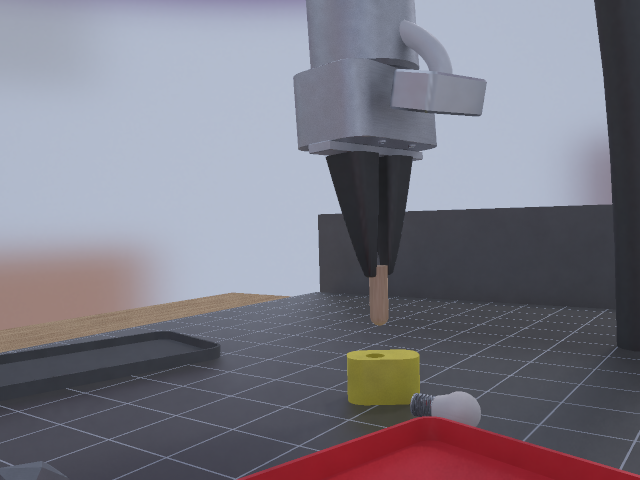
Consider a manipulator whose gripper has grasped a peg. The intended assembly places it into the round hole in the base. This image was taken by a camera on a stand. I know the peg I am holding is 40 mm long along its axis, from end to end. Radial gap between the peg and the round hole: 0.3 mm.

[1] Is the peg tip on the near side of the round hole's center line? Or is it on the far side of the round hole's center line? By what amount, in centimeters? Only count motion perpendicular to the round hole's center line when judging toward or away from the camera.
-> Unclear from this view: probably between 1.2 cm to the near side and 0.1 cm to the far side. A closer look or another angle would help.
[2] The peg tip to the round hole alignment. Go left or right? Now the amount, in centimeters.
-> left, 0.3 cm
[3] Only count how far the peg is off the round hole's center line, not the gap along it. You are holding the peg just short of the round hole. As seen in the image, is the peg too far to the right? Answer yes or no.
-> Yes
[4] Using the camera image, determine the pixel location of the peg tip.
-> (379, 325)
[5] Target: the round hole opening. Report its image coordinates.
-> (375, 355)
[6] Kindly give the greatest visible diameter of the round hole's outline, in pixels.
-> 19 px
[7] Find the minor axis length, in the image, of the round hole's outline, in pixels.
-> 4 px
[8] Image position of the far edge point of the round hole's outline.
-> (375, 353)
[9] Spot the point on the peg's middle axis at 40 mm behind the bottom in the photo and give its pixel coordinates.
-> (378, 266)
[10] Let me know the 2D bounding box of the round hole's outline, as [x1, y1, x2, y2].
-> [365, 353, 384, 357]
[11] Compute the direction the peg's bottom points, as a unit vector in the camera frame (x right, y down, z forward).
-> [0.03, 1.00, 0.03]
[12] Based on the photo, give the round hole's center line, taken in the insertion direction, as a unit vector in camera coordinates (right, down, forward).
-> [0.03, 1.00, 0.03]
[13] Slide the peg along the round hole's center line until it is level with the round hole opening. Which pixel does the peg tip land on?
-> (380, 356)
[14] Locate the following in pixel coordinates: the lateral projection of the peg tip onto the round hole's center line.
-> (374, 324)
